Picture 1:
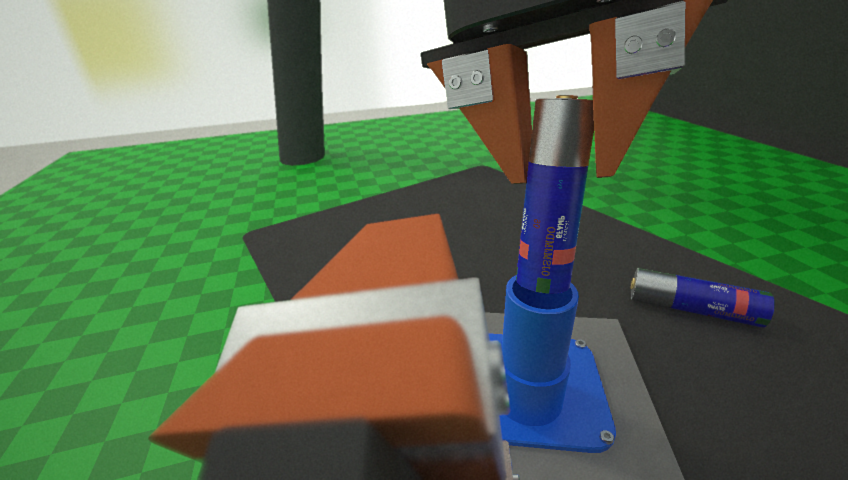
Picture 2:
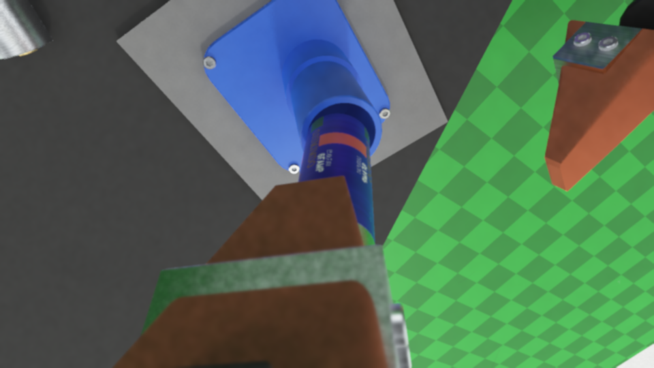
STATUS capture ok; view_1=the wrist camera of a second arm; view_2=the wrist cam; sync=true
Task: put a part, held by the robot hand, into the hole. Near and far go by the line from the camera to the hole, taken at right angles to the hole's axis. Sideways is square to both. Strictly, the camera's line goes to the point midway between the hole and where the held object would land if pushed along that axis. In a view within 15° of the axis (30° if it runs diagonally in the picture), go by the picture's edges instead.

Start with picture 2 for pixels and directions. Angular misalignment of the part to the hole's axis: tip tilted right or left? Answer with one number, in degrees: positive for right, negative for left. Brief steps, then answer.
Tip at [337, 141]
10 mm back along its center line: [336, 158]
If it were straight, that would be at [343, 156]
The difference has a component of 7.1 px left
At about 3.21 px/mm, that's 7.1 / 3.21 = 2.2 mm
Its tail end leans asin(2.2 / 10) = 13° that way, so its tip points right
Final answer: 13

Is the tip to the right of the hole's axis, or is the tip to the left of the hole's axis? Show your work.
Tip at [337, 141], hole at [341, 135]
Gap along the axis ≈ 2.2 mm
Pushed straight in, it lands at [336, 138]
Its miss has a component of 5.7 px left
Scale that way ≈ 2.98 px/mm
Offset = 5.7 / 2.98 = 1.9 mm
Final answer: left

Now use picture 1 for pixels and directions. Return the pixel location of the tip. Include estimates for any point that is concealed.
[542, 283]

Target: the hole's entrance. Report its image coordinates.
[541, 290]

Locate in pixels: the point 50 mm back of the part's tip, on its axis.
[558, 157]

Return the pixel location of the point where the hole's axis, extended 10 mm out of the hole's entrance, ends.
[544, 269]

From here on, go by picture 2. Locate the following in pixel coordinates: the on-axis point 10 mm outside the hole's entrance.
[347, 150]

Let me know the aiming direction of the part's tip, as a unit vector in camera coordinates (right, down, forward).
[0.06, -0.62, 0.78]

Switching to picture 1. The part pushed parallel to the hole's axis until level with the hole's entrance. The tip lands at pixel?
[541, 287]
